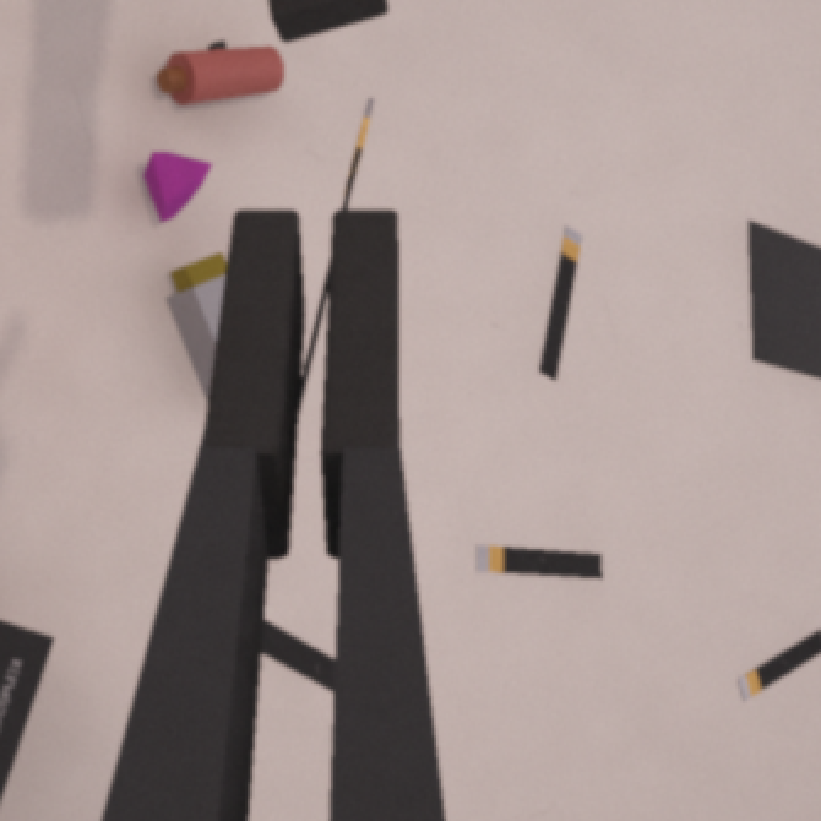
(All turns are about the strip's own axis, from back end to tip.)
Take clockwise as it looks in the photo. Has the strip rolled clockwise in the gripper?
Yes

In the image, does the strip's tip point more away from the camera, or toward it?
Away

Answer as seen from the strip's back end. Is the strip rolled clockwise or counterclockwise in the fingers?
Clockwise
